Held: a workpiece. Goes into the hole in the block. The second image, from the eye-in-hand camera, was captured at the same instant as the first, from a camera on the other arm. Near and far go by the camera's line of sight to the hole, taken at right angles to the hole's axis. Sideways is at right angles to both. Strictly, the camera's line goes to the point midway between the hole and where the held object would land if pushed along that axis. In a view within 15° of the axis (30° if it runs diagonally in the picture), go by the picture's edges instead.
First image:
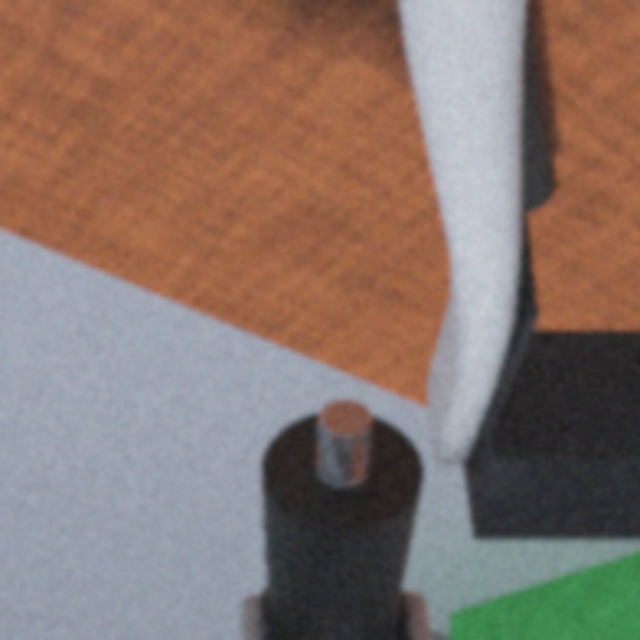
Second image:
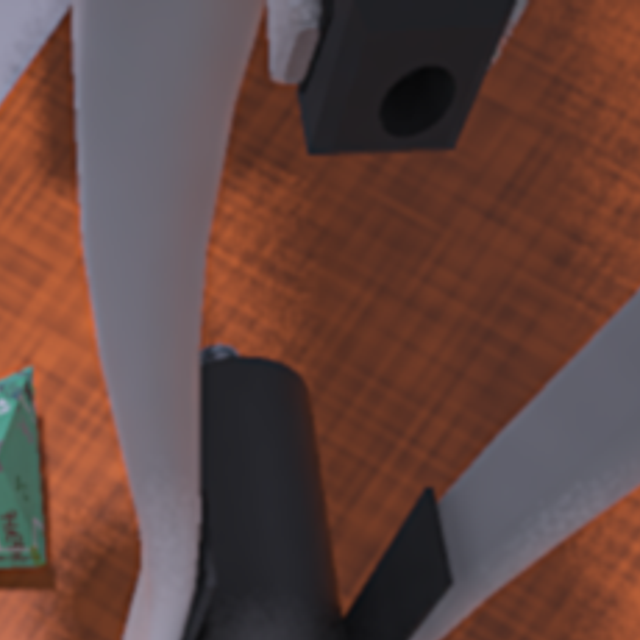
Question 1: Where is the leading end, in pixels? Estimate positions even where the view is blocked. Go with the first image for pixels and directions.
[345, 417]
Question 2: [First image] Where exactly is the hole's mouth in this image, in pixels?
[554, 478]
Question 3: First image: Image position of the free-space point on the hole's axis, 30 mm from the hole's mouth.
[508, 619]
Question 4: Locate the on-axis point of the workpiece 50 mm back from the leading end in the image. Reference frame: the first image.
[331, 612]
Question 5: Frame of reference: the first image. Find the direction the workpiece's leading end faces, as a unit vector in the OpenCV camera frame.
[-0.04, -0.60, -0.80]
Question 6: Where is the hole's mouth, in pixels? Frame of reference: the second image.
[416, 102]
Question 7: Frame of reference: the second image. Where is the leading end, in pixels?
[213, 363]
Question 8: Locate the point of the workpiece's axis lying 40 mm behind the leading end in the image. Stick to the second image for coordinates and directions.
[243, 592]
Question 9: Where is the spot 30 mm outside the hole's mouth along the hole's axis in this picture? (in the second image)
[456, 272]
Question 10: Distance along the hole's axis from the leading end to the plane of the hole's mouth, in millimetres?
16.5 mm
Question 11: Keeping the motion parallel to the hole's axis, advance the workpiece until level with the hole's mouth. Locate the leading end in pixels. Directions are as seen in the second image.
[204, 282]
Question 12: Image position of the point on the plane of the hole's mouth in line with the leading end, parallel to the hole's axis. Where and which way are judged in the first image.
[354, 330]
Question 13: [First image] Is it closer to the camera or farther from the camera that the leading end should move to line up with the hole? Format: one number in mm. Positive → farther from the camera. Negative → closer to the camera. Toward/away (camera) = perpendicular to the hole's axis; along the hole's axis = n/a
-20.1
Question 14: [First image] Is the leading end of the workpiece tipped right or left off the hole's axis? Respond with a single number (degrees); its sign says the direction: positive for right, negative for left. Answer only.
-1.0
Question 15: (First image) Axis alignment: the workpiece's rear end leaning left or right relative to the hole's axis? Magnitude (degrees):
Right, 1.0°
